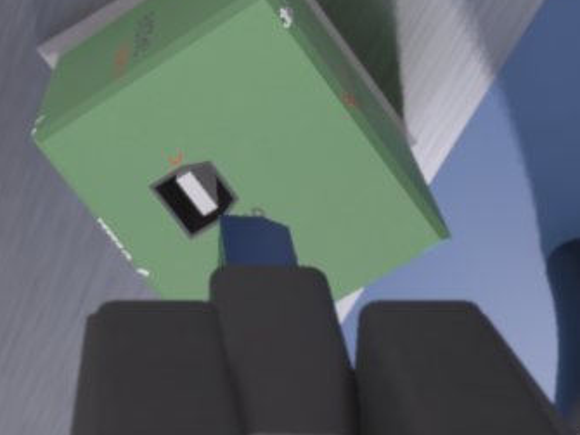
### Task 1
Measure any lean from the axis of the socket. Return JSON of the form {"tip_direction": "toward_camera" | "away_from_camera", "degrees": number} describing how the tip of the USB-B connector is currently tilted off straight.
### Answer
{"tip_direction": "toward_camera", "degrees": 2}
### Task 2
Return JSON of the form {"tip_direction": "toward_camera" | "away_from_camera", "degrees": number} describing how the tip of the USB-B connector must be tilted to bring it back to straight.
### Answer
{"tip_direction": "away_from_camera", "degrees": 2}
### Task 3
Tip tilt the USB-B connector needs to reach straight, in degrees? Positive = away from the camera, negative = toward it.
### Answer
+2°
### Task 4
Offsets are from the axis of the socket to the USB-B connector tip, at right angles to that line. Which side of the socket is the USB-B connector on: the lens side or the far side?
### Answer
the lens side
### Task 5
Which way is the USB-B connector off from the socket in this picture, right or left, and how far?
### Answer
Right, 6 mm
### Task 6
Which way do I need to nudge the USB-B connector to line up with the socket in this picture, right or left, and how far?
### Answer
Left, 6 mm
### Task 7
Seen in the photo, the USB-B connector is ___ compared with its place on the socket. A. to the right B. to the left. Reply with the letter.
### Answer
A
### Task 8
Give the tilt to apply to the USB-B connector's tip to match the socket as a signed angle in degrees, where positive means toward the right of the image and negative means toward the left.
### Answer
+2°
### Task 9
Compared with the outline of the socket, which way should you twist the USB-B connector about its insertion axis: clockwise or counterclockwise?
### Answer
Twist it counterclockwise.
